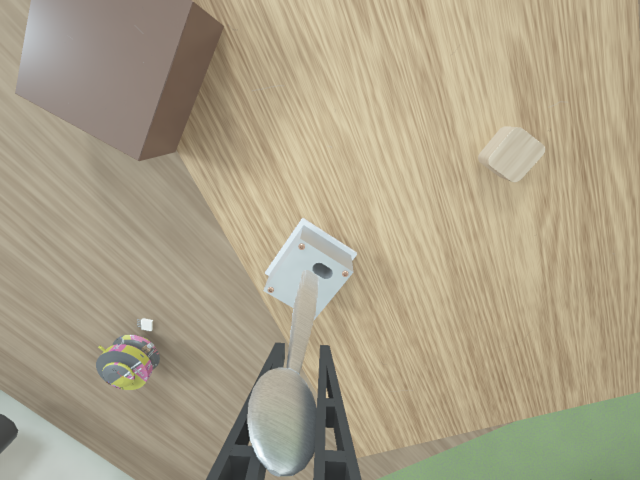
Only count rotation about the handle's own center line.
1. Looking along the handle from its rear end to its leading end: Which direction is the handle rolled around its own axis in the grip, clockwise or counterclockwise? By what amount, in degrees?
clockwise, 31°
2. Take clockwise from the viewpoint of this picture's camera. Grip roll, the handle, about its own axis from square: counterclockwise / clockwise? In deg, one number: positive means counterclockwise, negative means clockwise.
-31
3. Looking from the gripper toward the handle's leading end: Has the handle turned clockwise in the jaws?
yes
